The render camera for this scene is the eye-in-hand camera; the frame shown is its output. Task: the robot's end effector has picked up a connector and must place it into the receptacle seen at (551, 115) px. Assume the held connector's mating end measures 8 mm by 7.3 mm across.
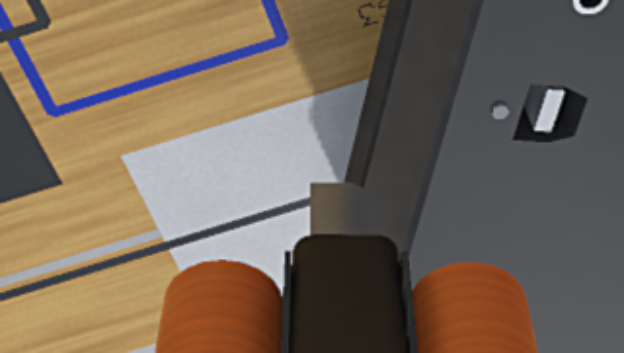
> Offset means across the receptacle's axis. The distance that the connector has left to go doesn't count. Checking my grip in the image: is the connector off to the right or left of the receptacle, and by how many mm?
Left, 27.2 mm

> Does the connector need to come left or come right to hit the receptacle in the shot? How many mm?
Right, 27.2 mm

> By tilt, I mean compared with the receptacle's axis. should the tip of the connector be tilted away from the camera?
no

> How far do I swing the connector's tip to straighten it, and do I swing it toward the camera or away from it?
9°, toward the camera

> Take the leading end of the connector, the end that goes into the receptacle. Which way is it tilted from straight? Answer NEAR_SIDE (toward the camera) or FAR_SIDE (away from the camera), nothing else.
FAR_SIDE

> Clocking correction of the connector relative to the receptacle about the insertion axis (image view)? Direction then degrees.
CW 9 deg

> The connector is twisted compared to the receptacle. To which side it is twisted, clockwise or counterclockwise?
Counterclockwise

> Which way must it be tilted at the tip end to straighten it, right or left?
left
